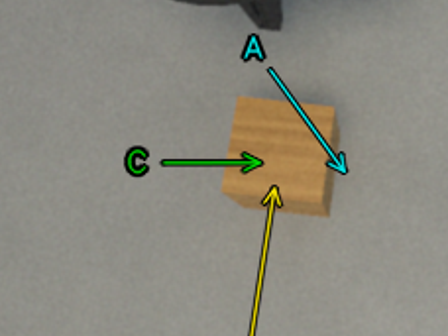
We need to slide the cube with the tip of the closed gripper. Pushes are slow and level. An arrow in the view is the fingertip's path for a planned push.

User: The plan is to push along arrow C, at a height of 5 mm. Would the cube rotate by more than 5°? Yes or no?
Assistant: No
